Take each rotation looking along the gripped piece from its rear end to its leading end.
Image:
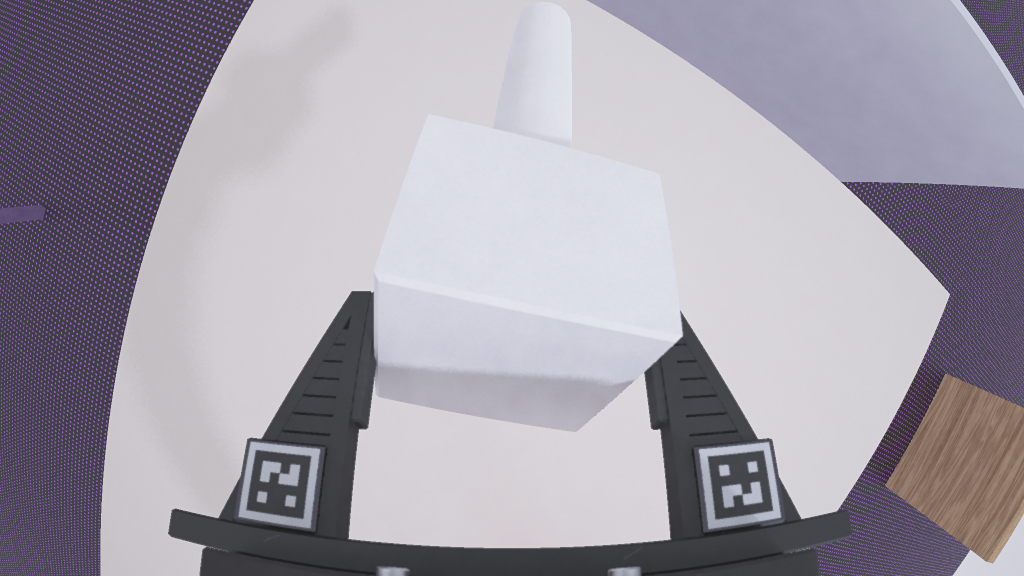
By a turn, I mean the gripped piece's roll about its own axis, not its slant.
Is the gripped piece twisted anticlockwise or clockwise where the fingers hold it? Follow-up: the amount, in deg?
14 degrees clockwise

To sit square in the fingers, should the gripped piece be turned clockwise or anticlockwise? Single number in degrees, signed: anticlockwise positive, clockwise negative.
14
